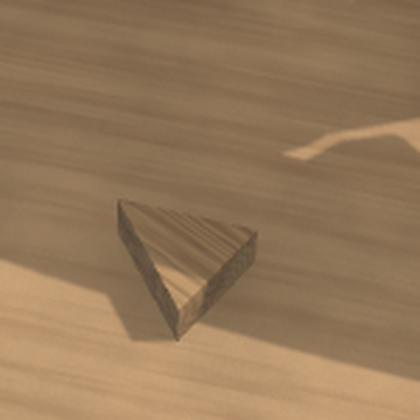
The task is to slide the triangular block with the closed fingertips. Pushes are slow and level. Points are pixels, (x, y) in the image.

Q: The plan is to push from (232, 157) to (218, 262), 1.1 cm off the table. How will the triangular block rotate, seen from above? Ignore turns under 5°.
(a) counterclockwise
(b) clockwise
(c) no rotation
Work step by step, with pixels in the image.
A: In the image, it goes mostly down.
The center of mass is at (183, 262).
The push's line passes right of the center of mass.
Pushing down, right of the center of mass, turns it clockwise.
Answer: b
